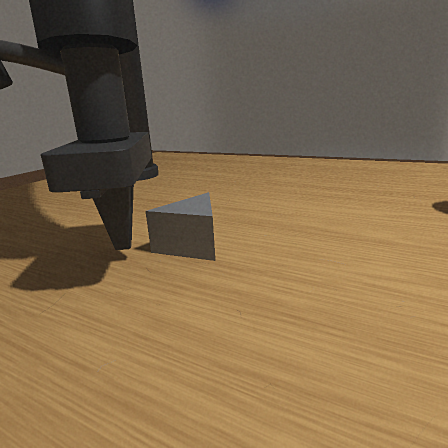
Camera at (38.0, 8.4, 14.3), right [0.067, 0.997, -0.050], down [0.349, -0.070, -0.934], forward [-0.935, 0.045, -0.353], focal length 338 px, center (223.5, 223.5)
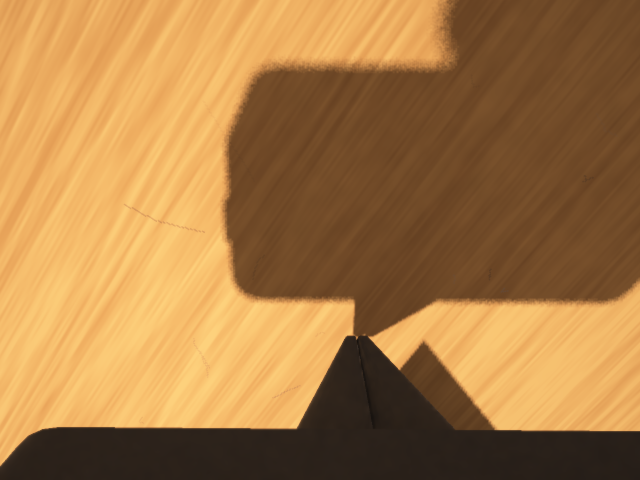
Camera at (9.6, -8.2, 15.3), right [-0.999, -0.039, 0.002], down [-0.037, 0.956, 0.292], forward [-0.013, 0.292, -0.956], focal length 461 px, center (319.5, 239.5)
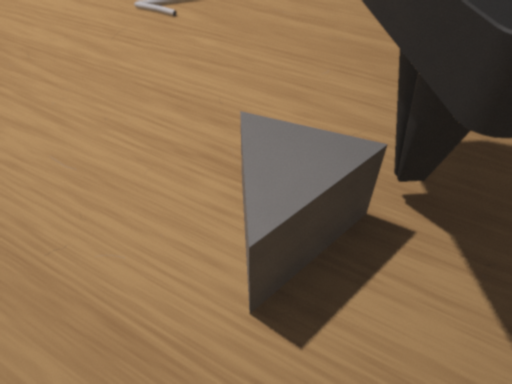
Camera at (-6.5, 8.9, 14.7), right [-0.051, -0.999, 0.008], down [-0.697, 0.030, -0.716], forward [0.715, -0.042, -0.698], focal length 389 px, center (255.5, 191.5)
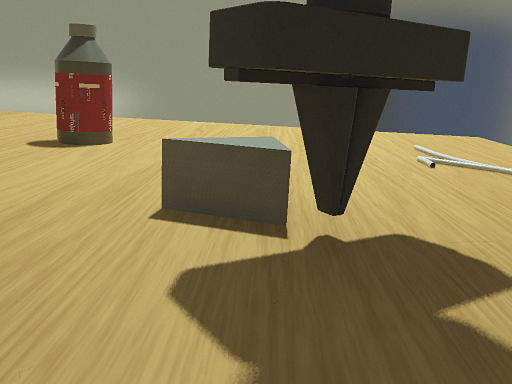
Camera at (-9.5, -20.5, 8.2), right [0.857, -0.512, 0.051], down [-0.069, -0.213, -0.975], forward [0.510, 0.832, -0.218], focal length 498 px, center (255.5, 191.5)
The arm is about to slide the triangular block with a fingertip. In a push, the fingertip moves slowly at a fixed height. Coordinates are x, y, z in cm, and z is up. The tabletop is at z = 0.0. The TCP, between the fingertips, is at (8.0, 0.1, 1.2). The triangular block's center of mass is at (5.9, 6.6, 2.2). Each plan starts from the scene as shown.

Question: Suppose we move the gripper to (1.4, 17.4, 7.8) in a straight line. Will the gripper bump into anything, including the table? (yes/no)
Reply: yes

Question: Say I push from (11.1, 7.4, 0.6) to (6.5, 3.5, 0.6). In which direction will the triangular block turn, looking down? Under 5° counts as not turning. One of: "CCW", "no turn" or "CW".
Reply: CW

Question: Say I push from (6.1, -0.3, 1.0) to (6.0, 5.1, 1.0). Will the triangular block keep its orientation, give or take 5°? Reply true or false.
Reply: false

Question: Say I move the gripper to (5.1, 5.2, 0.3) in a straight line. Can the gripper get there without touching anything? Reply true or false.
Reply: false

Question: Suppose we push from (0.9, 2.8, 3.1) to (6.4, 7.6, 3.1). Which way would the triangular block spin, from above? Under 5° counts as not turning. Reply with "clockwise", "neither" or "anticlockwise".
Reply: clockwise

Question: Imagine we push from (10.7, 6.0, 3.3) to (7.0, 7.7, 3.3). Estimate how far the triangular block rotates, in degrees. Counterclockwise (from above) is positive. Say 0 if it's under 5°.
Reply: 31

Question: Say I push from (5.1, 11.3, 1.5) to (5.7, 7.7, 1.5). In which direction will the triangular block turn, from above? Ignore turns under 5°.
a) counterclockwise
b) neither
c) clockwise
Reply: b

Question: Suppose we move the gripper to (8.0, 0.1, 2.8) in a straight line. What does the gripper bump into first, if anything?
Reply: Nothing

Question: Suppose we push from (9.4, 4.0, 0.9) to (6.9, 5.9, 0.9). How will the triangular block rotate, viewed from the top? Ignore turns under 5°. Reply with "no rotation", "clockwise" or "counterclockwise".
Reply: no rotation

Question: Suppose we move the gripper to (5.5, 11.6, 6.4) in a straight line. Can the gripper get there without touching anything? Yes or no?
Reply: No
